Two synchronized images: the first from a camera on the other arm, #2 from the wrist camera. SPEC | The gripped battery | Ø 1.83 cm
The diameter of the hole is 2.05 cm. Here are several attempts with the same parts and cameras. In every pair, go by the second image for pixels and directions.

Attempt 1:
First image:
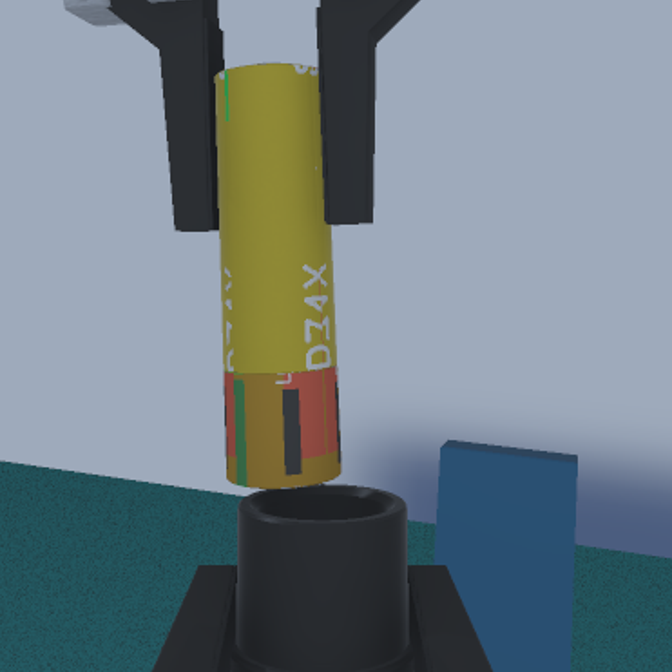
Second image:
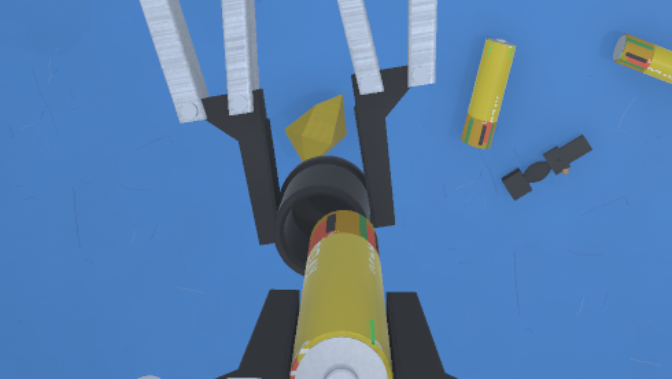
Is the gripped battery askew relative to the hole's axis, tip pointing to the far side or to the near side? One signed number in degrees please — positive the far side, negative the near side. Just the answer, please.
2.0

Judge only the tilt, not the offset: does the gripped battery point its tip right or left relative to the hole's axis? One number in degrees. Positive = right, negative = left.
-1.9

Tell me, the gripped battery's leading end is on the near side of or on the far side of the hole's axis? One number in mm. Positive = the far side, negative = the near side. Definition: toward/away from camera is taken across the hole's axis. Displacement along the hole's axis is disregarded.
0.5

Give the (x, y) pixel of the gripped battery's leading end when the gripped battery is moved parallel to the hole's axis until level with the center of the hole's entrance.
(344, 238)

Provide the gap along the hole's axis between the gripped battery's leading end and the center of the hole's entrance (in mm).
3.3 mm

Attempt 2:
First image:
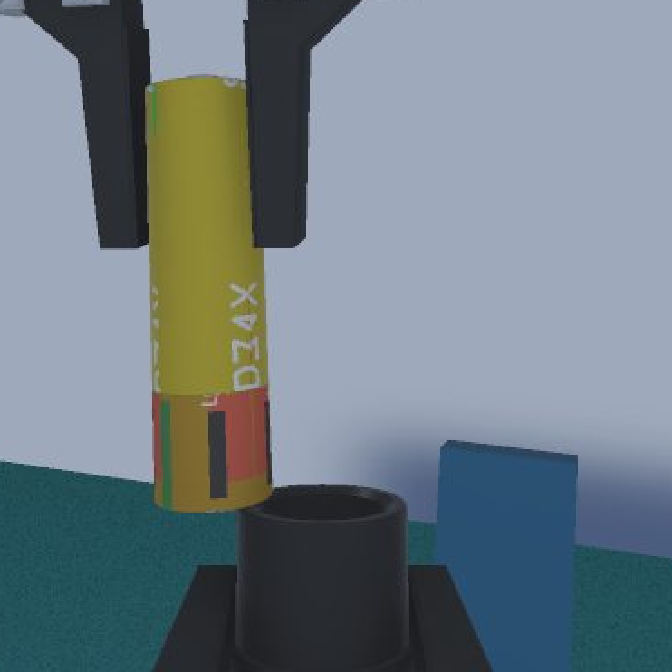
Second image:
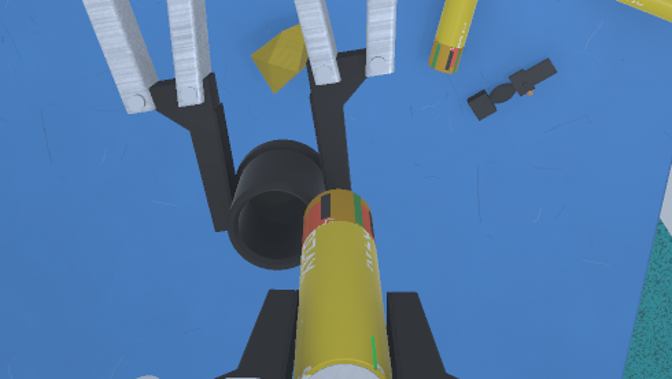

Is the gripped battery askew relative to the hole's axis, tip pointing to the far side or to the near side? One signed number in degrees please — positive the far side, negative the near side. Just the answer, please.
2.9

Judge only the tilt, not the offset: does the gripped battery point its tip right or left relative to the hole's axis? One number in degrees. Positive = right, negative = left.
-1.6

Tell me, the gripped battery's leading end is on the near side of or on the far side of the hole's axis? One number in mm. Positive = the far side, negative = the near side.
-4.5

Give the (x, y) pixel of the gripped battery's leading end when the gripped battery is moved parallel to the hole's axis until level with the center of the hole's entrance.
(338, 219)

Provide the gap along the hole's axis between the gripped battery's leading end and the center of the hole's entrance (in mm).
0.6 mm

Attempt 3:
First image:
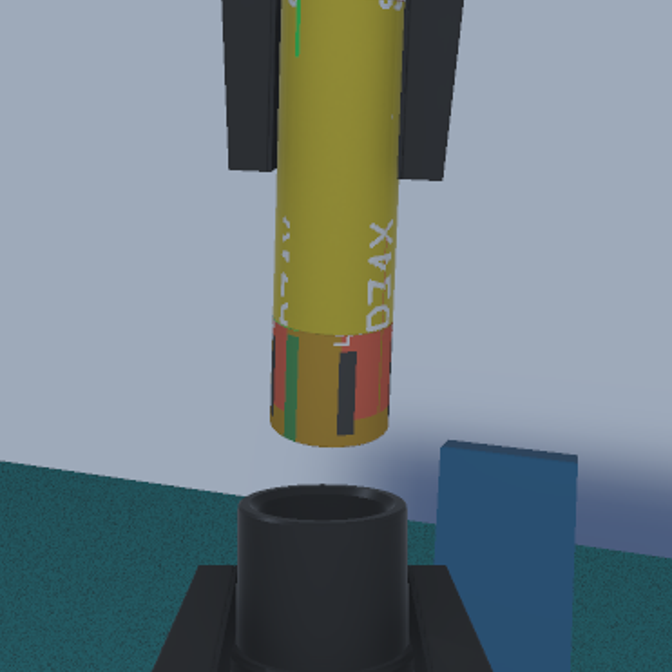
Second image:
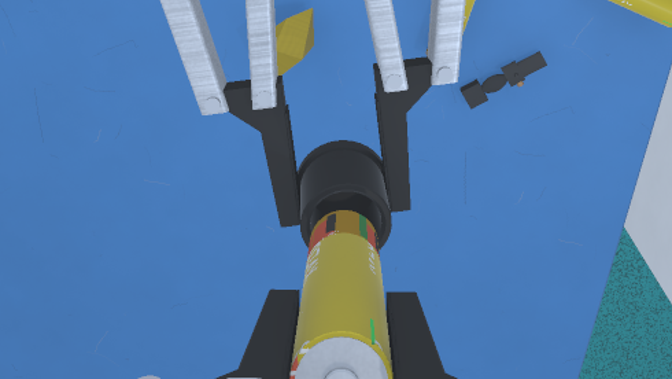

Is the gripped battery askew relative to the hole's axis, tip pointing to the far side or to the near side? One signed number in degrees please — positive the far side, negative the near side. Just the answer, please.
14.7

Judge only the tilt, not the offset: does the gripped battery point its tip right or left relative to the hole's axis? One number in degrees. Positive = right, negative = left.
2.3

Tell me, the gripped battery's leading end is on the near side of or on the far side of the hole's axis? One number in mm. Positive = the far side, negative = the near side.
-2.8

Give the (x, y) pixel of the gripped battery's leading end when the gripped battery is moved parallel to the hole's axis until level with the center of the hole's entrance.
(341, 217)

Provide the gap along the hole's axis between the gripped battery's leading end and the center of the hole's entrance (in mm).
12.2 mm
